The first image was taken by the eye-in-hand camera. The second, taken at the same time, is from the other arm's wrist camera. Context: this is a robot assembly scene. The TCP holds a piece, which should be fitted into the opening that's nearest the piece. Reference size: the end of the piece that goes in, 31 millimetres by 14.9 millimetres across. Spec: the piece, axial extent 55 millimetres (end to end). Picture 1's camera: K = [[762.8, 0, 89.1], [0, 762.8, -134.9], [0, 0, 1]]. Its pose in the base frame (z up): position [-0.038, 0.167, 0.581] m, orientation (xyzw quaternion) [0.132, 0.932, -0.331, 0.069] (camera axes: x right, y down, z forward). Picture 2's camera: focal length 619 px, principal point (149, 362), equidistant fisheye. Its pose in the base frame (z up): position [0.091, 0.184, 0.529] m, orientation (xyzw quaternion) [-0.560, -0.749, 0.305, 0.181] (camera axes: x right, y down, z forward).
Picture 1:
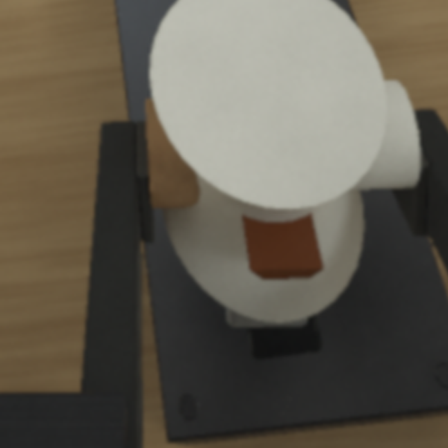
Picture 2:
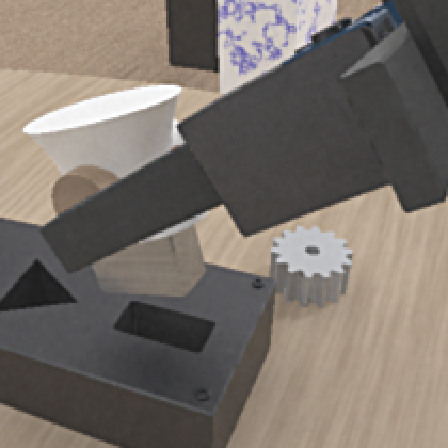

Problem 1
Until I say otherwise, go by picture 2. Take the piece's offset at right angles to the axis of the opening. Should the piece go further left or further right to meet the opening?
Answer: right
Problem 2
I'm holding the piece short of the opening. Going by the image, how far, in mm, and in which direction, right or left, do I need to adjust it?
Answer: 2.3 mm, right
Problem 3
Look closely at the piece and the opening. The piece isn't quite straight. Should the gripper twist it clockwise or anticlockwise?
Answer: anticlockwise
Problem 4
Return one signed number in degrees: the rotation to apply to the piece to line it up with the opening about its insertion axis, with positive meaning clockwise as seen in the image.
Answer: -4
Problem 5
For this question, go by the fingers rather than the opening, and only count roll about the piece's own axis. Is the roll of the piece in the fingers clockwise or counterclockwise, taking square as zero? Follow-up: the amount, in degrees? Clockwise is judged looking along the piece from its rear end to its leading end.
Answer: 0°
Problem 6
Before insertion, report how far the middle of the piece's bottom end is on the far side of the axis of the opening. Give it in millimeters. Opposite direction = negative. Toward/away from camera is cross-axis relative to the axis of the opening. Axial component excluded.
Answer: -1.3
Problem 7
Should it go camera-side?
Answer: No.
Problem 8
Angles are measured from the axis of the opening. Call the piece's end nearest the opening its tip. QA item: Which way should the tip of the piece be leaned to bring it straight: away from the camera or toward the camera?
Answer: The tip should be leaned 14° away from the camera.
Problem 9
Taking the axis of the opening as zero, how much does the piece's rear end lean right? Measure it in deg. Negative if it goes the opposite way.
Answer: -11
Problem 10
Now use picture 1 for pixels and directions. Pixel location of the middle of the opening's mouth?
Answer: (270, 273)
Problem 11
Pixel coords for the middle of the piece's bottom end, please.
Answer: (255, 249)
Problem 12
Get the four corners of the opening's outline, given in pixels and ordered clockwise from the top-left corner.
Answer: (223, 205), (287, 195), (324, 351), (252, 360)
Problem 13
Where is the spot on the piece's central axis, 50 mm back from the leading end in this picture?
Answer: (262, 93)
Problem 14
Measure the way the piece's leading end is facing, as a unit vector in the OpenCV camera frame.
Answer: [0.10, 0.81, 0.57]
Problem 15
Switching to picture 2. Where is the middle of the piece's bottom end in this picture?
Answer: (153, 282)
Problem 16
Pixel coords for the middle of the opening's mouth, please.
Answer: (164, 325)
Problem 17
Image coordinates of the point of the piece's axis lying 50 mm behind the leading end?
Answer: (105, 125)
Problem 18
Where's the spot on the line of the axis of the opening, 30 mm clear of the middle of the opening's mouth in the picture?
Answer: (158, 253)
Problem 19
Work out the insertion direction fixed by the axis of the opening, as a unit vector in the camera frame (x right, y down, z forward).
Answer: [0.07, 0.66, 0.75]
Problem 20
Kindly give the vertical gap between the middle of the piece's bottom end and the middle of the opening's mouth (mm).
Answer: 20.2 mm
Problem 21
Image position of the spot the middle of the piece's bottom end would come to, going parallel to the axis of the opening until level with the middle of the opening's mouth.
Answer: (157, 328)
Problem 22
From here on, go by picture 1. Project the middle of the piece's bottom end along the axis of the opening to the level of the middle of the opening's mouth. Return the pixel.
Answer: (259, 267)
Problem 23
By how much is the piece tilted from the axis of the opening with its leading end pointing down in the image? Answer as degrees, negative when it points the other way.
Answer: 17
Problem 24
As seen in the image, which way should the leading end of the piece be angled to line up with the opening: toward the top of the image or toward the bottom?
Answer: top
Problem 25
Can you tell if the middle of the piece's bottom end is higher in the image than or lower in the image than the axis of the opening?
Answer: higher
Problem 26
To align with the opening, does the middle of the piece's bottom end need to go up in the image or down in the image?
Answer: down
